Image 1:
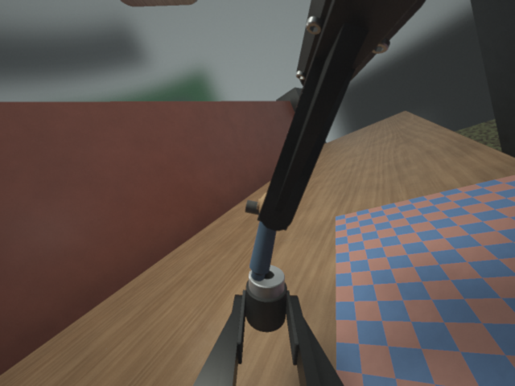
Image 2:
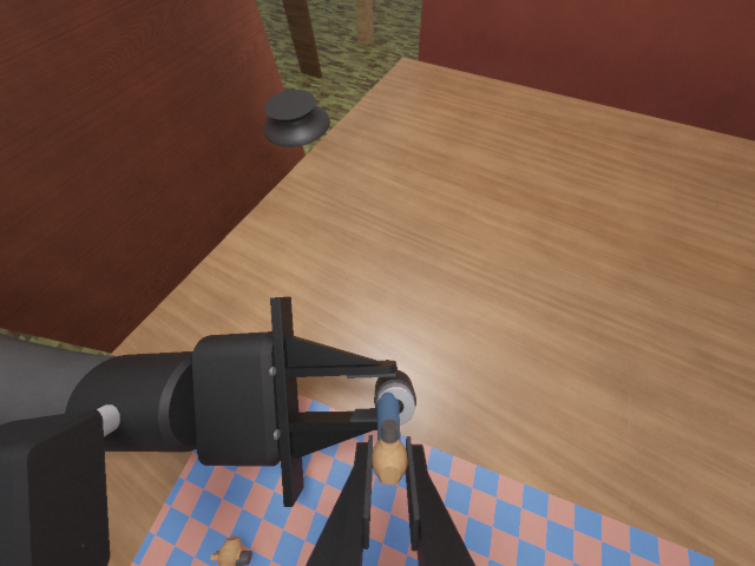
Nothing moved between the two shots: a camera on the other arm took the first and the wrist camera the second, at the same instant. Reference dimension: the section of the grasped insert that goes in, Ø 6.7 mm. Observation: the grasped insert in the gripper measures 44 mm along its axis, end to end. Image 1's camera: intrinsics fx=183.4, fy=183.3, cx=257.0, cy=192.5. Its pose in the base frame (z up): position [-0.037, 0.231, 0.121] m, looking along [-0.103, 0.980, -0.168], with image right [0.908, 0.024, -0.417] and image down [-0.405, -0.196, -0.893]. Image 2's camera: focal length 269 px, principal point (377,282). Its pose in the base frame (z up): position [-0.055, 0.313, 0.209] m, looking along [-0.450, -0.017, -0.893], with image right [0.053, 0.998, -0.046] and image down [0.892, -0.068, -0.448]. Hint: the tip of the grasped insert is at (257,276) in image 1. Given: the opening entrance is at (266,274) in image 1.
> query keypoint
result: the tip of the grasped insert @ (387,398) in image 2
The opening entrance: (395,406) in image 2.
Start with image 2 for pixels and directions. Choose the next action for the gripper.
Swing the grasped insert's tail end 9.1° closer to the camera, pivoting on its leading end. Move the grasped insert 3.6 mm right and 4.8 mm farther from the camera. Then guide it straight in.
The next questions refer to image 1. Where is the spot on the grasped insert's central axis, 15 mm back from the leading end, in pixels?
(263,249)
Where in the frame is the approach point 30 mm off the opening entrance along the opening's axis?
(268,219)
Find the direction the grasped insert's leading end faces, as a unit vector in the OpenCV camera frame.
[-0.18, 0.96, 0.21]
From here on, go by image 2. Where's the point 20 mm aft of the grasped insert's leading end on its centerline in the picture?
(388,426)
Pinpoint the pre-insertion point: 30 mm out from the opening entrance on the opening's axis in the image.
(400,442)
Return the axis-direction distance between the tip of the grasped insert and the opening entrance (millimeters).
1.1
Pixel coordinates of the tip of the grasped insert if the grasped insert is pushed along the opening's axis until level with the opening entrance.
(387,397)
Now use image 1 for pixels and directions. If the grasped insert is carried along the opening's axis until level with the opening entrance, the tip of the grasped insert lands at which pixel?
(257,278)
